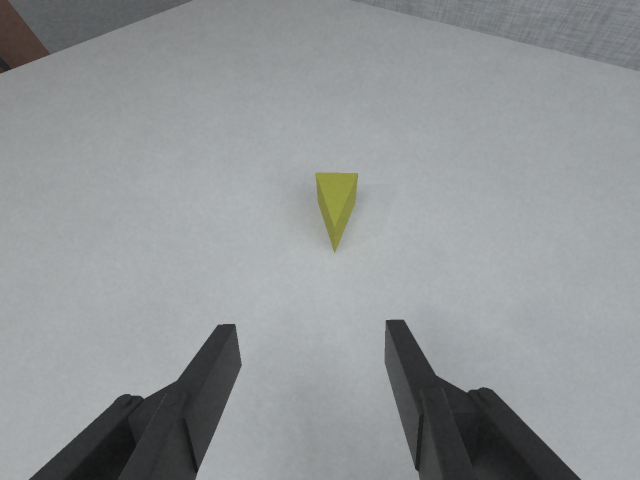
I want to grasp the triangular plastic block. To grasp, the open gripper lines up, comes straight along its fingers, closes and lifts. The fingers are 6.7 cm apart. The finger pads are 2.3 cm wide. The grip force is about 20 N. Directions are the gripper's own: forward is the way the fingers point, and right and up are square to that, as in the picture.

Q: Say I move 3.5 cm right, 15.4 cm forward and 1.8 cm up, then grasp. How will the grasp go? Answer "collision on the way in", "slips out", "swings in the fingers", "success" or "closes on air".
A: success

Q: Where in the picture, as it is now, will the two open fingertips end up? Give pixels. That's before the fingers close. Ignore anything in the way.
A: (319, 224) and (388, 221)

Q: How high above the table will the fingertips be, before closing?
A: 1.8 cm
